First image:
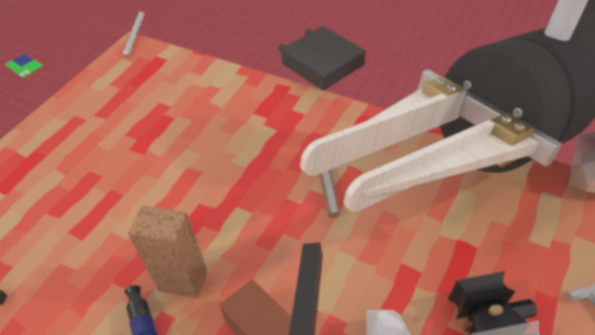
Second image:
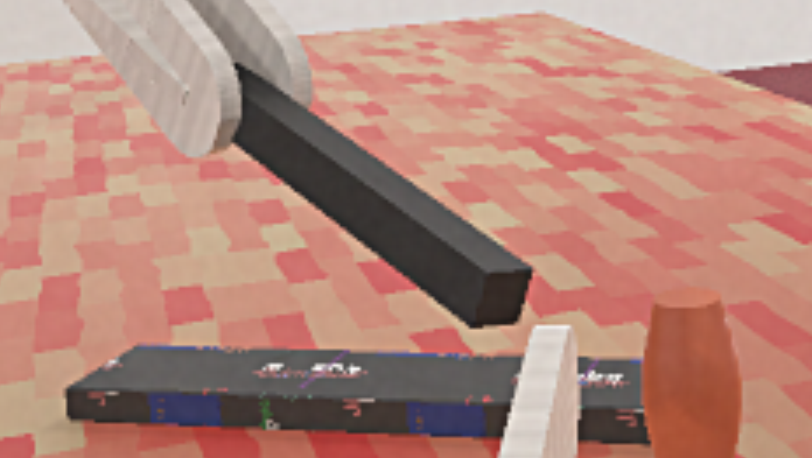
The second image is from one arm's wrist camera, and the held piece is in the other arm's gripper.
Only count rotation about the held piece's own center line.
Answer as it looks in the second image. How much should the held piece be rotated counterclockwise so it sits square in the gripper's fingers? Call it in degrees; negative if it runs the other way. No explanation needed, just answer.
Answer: 11
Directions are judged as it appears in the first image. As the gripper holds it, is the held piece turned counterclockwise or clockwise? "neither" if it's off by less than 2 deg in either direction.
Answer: Counterclockwise
